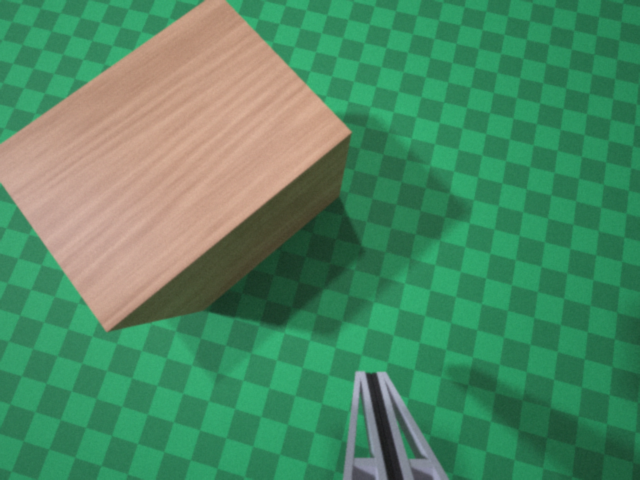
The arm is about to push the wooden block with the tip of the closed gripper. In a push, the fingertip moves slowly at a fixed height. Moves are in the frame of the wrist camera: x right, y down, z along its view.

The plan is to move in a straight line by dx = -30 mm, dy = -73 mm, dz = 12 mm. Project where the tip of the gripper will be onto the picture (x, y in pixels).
[278, 154]

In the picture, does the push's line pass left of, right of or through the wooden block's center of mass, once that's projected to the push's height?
Right of it

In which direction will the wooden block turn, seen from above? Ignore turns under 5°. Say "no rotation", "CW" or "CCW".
CCW

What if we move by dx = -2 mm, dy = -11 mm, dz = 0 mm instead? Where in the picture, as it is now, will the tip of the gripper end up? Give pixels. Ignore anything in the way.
[364, 342]

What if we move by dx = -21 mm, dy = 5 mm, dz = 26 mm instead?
[306, 356]
